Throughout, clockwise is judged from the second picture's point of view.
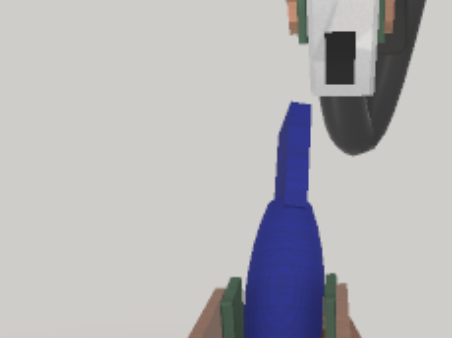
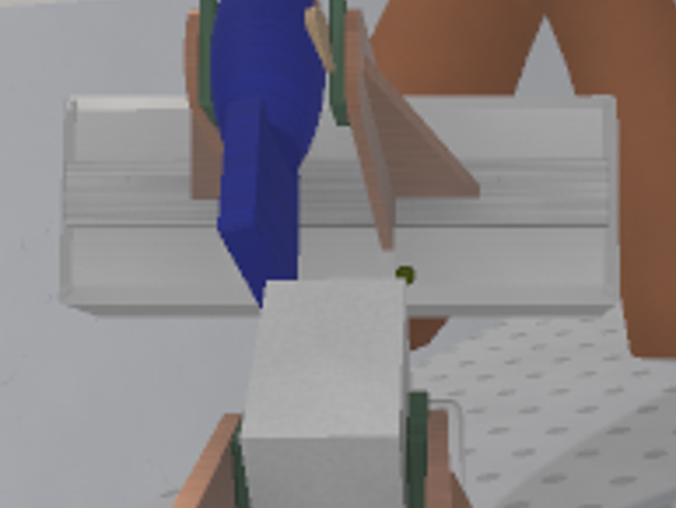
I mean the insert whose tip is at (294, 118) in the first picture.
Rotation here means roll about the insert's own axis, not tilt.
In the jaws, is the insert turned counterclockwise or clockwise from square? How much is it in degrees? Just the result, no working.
counterclockwise, 15 degrees
